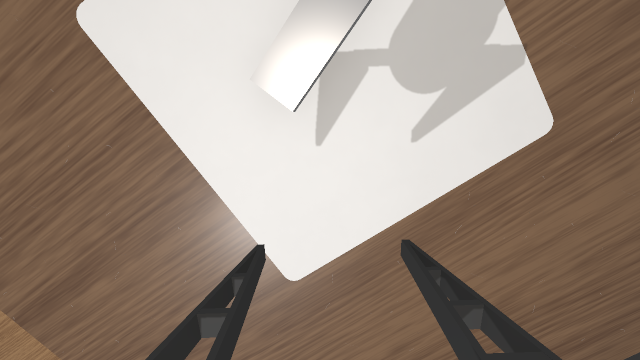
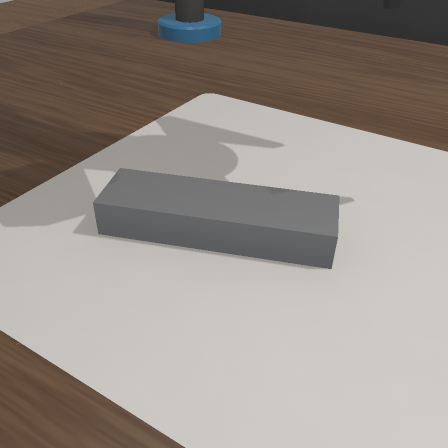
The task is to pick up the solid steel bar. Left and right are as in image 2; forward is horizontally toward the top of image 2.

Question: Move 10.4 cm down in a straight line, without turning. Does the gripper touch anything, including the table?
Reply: No.
